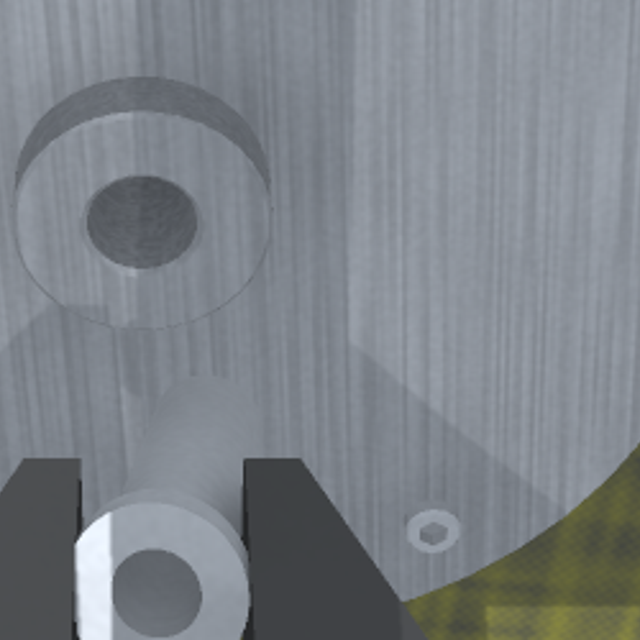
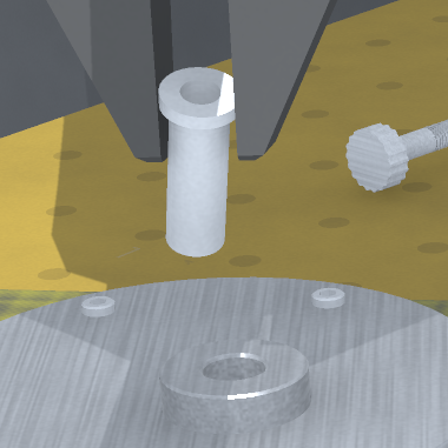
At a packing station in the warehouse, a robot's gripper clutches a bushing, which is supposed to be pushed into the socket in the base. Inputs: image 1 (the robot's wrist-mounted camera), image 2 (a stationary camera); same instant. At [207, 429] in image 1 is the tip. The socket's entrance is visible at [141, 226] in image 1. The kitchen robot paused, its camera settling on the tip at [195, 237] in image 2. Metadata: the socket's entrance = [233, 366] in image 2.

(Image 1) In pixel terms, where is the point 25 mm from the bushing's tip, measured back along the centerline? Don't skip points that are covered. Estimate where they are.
[157, 590]
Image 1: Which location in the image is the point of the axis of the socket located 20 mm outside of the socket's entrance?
[140, 393]
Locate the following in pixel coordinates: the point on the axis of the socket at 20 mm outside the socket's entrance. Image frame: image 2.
[223, 232]
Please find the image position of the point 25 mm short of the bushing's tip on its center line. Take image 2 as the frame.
[200, 94]
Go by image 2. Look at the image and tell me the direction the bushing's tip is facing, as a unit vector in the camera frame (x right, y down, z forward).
[-0.11, 0.72, 0.69]
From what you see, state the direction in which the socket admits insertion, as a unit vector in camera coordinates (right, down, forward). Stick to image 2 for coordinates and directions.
[0.03, 0.91, 0.41]
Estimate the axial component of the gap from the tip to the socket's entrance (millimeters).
17.3 mm
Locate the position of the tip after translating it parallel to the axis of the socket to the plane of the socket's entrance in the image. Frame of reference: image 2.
[204, 351]
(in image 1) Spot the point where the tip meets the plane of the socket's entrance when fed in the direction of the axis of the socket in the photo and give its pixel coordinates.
[202, 283]
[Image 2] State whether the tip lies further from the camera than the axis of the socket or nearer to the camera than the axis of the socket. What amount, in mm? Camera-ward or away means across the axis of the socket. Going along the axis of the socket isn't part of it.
Further, 6.3 mm
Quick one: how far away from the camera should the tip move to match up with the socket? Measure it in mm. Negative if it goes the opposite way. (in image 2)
-6.3
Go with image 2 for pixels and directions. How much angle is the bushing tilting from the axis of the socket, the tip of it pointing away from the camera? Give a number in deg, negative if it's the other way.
20
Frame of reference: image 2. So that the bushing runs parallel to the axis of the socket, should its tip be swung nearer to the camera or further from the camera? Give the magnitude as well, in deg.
Nearer, 20 degrees
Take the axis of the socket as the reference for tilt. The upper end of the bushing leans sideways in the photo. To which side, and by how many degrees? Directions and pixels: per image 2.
Right, 5°
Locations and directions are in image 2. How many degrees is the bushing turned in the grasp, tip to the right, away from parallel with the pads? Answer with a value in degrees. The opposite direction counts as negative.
-9
